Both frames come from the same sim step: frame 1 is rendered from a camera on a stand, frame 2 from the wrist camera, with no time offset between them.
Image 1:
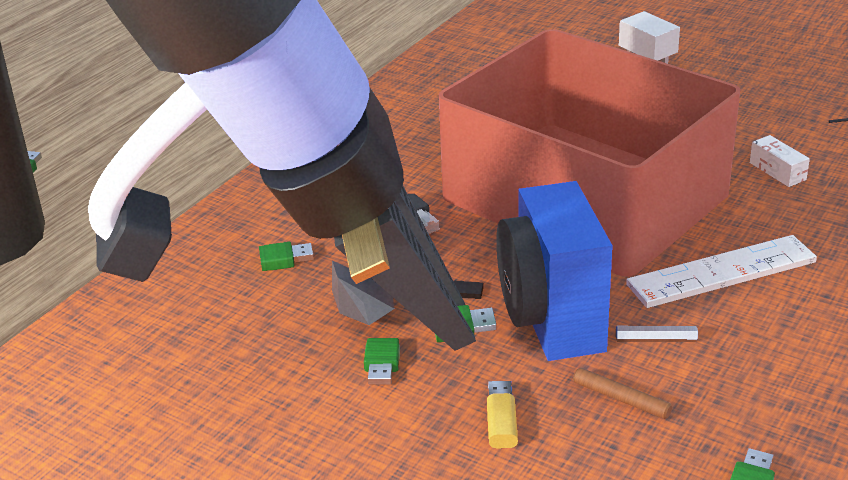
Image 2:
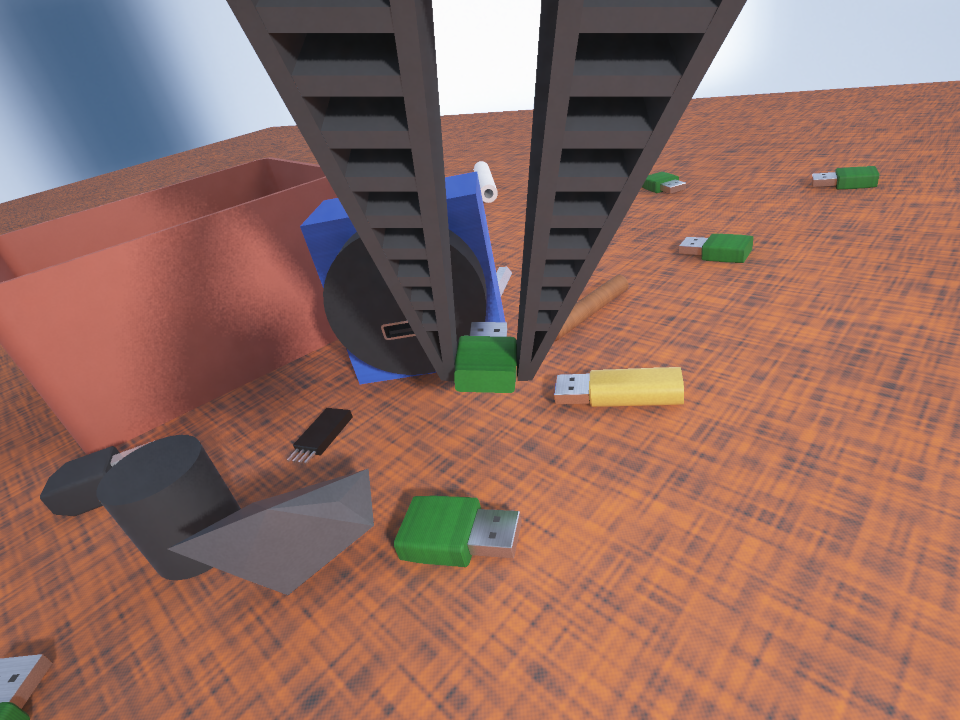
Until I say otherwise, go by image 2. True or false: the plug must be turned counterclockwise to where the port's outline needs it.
True
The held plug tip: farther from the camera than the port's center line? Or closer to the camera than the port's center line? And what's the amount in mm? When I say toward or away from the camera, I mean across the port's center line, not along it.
15 mm closer
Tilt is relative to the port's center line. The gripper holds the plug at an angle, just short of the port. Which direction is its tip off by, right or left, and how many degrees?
Right, 3 degrees
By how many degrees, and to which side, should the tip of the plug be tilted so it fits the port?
3° to the left
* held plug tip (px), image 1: (494, 318)
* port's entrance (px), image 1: (507, 282)
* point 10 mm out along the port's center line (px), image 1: (489, 284)
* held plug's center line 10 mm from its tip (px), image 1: (475, 321)
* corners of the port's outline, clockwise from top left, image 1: (504, 271), (510, 285), (510, 292), (504, 279)
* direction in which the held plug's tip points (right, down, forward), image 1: [0.99, -0.11, 0.09]
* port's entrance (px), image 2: (401, 329)
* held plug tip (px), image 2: (489, 327)
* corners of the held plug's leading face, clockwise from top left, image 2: (471, 321), (507, 322), (507, 333), (471, 333)
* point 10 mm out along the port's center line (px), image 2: (397, 343)
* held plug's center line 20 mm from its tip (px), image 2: (486, 360)
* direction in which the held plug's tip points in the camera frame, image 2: [0.05, -0.54, 0.84]
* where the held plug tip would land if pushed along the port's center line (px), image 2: (489, 307)
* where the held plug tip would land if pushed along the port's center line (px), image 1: (523, 314)
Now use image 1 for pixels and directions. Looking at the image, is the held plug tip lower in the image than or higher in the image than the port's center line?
lower
